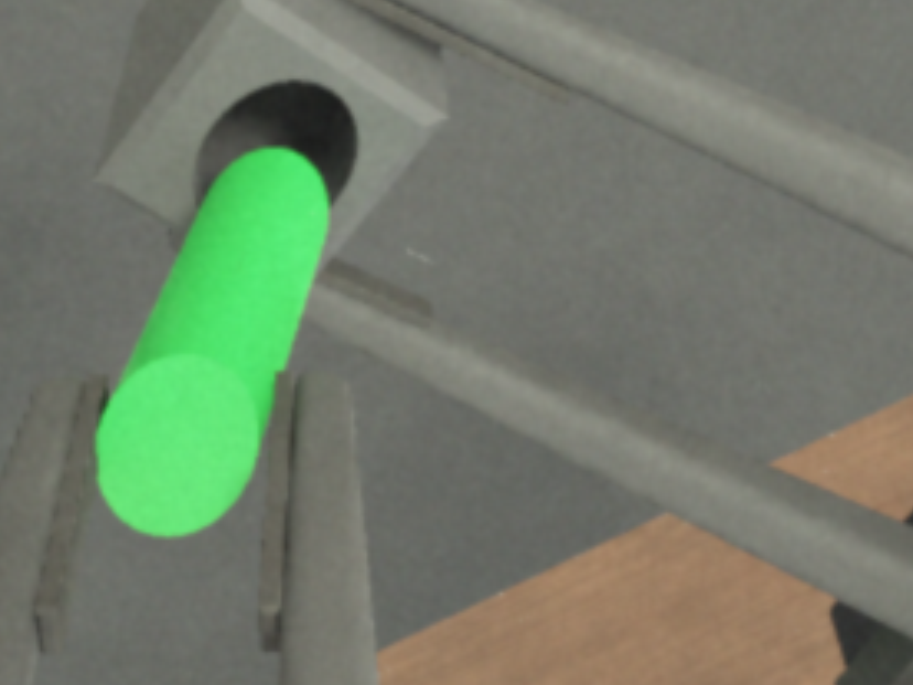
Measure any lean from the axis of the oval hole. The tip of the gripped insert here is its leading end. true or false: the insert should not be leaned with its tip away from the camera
true
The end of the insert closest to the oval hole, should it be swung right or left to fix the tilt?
It should be swung left.
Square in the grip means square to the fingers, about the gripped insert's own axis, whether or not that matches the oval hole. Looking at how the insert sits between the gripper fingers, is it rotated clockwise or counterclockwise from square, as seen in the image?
Clockwise
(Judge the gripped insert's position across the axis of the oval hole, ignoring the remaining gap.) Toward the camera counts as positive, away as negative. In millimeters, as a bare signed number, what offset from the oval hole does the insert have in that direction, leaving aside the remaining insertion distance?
-7.1
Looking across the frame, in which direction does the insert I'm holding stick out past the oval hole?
To the left.
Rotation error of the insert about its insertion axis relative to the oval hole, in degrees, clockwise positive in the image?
-14
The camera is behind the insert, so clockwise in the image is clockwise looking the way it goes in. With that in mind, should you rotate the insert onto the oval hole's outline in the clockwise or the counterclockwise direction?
Rotate it in the clockwise direction.
